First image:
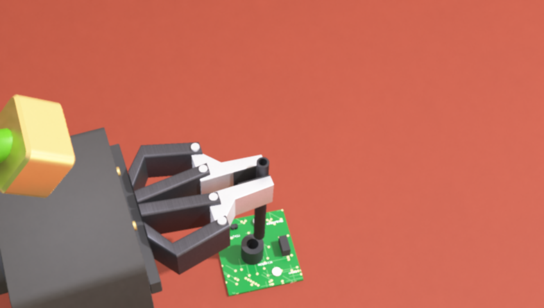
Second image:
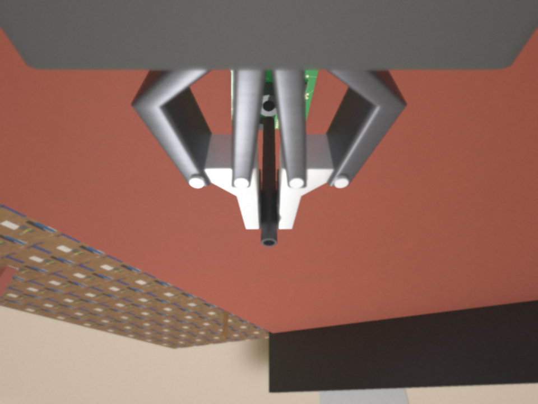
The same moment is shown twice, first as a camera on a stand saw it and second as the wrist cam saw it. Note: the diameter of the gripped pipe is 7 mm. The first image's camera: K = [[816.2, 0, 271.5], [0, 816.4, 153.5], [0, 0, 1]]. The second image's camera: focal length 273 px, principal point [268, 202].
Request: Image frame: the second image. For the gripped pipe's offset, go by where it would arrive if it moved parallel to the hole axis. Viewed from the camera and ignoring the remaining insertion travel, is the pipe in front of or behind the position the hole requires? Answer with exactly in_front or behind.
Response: behind

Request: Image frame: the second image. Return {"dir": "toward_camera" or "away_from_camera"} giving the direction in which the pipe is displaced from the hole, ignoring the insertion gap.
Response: {"dir": "away_from_camera"}

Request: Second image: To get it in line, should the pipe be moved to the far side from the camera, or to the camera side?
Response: To the camera side, 4 mm.
